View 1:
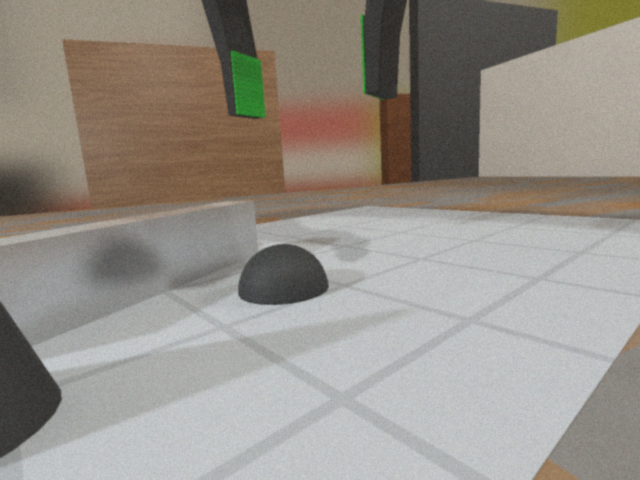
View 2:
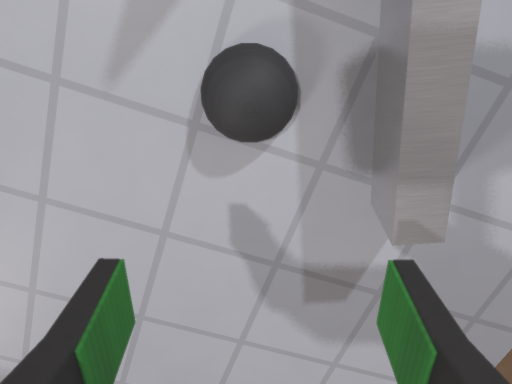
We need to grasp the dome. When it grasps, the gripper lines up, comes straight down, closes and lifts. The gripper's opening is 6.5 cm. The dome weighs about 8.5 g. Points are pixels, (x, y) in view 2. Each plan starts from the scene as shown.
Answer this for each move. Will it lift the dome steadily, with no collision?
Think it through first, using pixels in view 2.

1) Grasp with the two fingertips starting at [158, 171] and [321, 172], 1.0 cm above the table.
Way in: clear.
Between the pads: nothing. They close 0.2 cm to the side of it.
Answer: No

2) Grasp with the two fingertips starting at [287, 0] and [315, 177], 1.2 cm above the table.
Way in: clear.
The fingers overlap it by 0.4 cm from their tips.
They meet a corner or a slope.
That's too steep for friction to hold.
Answer: No

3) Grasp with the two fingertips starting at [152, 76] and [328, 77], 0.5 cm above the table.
Way in: clear.
The fingers overlap it by 1.4 cm from their tips.
Width at the pads: 3.5 cm
Once gripped, the pads press on it about 15° from head-on.
Weight: about 8.5 g
Center of mass: [249, 98], 0.7 cm horizontally from the middle of where it's gripped
The pads can hold that.
Answer: Yes
